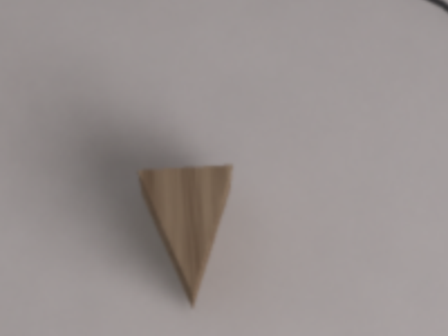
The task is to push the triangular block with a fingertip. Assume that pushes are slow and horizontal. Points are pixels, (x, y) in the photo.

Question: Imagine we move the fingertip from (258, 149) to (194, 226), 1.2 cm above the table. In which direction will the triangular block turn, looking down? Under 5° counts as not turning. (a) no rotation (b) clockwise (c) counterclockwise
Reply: b
